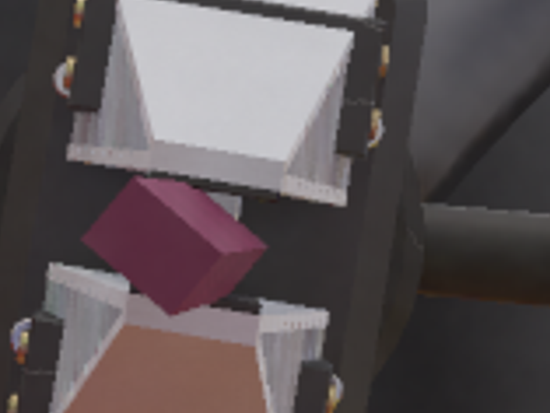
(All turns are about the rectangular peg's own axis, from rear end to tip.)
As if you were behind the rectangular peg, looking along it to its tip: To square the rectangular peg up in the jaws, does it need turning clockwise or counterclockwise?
clockwise
